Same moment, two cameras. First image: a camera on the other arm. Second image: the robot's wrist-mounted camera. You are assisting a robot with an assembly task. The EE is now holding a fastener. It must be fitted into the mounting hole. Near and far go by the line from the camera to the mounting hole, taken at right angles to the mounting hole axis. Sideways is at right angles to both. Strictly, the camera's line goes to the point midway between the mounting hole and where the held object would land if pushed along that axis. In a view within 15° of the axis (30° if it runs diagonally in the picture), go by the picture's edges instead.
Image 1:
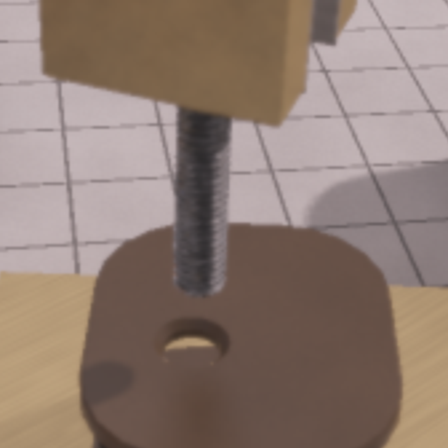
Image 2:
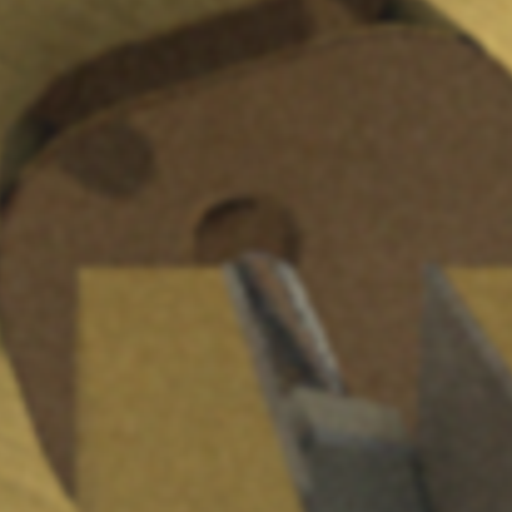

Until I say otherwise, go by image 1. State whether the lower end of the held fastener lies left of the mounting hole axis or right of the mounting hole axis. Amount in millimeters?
1 mm right
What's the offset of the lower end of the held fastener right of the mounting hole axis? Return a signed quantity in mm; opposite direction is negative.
1
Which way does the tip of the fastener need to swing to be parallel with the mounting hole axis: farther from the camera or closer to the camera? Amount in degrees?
0.0°
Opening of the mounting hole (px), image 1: (191, 341)
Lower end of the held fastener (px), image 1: (198, 282)
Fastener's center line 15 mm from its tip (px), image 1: (202, 171)
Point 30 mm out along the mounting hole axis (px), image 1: (198, 121)
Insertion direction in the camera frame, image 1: [-0.07, 0.84, 0.53]
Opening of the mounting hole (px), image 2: (241, 245)
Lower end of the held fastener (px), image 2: (255, 292)
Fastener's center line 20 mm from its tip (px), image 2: (295, 398)
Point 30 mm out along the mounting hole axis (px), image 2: (298, 395)
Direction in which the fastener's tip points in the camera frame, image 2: [0.00, -0.22, 0.98]
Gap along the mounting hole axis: 9 mm
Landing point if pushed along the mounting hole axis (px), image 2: (241, 253)
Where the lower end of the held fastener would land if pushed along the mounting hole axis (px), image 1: (196, 343)
